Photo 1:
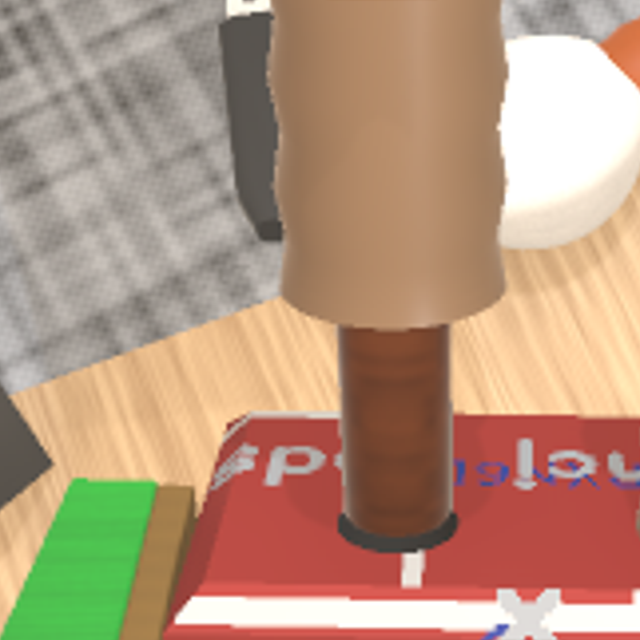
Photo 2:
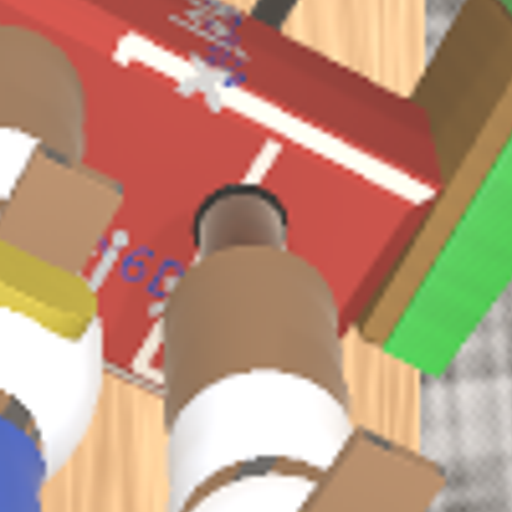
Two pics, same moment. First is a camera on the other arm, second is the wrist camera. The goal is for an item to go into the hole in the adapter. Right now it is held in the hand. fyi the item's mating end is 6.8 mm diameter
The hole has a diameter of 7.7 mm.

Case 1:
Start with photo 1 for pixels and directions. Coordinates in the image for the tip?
[398, 510]

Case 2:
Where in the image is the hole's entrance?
[397, 522]

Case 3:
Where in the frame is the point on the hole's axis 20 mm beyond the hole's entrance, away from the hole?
[392, 220]

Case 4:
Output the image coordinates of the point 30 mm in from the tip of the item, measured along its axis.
[387, 30]

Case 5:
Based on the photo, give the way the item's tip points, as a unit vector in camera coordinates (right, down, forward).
[-0.01, 0.86, 0.51]

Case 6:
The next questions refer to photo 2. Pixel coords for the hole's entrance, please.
[240, 227]

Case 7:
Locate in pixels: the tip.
[240, 231]

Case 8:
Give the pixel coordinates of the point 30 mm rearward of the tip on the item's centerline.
[258, 428]

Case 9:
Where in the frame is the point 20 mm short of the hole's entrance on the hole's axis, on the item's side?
[250, 350]

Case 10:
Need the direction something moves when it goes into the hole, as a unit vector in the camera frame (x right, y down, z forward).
[0.02, -0.64, 0.76]

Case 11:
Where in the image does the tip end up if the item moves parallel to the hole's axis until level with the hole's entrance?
[240, 226]

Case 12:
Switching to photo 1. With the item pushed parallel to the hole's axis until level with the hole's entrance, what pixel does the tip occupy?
[398, 523]

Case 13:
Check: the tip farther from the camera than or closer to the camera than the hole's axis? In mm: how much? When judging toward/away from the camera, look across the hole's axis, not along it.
closer, 0.1 mm
